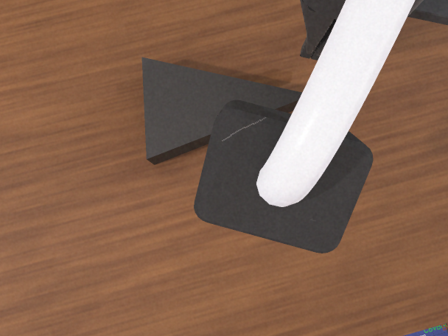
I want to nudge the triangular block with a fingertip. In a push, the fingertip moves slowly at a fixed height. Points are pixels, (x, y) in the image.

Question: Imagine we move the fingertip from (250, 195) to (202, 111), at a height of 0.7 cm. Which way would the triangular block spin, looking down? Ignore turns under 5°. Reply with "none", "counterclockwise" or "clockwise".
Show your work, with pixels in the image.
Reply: In the image, it goes mostly up.
The center of mass is at (201, 108).
The push's line passes through the center of mass.
Pushing up, through the center of mass, slides it with almost no turn.
Answer: none
